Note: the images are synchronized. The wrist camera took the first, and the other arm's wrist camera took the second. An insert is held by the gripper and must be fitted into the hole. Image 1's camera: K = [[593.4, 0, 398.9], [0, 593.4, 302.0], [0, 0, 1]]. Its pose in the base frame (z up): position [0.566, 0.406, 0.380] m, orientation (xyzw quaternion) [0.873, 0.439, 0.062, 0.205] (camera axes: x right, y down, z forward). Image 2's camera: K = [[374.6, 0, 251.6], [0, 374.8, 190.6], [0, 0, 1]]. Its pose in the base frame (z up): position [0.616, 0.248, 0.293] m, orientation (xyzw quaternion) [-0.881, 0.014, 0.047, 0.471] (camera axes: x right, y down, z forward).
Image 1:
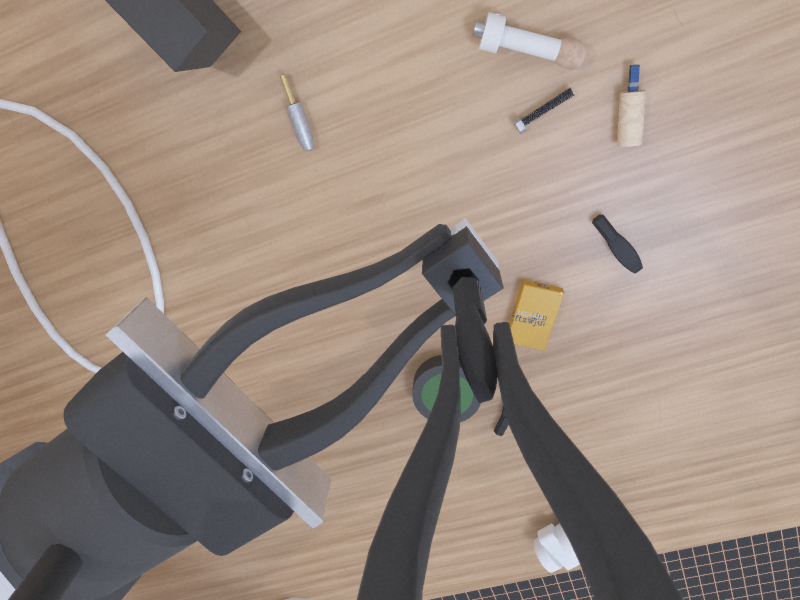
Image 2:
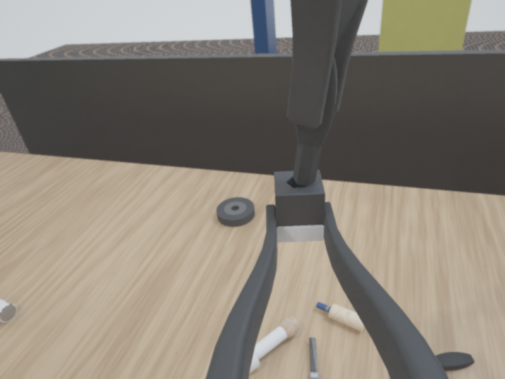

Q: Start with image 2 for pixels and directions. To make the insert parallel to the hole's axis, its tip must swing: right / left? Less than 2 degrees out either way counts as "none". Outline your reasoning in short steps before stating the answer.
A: Tip at (303, 179)
20 mm back along its center line: (311, 133)
If it were straight, that would be at (304, 132)
The difference has a component of 7.2 px right
At about 2.86 px/mm, that's 7.2 / 2.86 = 2.5 mm
Its rear end leans asin(2.5 / 20) = 7° that way, so its tip points left
Answer: Right
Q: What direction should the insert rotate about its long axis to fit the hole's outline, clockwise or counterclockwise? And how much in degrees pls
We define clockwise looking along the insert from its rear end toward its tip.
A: 13 degrees counterclockwise
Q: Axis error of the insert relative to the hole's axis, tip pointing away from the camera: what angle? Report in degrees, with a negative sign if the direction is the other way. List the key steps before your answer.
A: Tip at (303, 179)
20 mm back along its center line: (311, 133)
If it were straight, that would be at (304, 132)
The difference has a component of 1.0 px towards the camera
At about 1.22 px/mm, that's 1.0 / 1.22 = 0.8 mm
Its rear end leans asin(0.8 / 20) = 2° that way, so its tip points away from the camera
Answer: +2
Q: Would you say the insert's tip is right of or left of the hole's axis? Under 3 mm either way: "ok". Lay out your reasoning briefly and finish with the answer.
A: Tip at (303, 179), hole at (298, 181)
Gap along the axis ≈ 0.7 mm
Pushed straight in, it lands at (303, 181)
Its miss has a component of 5.6 px right
Scale that way ≈ 2.61 px/mm
Offset = 5.6 / 2.61 = 2.1 mm
Answer: ok
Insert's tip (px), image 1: (467, 287)
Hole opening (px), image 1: (462, 281)
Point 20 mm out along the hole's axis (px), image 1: (465, 311)
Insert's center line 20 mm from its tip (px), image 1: (472, 326)
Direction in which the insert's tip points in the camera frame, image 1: [0.02, -0.54, 0.84]
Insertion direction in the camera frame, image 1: [0.06, -0.43, 0.90]
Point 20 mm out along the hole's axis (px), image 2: (298, 134)
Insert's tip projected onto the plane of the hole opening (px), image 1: (467, 286)
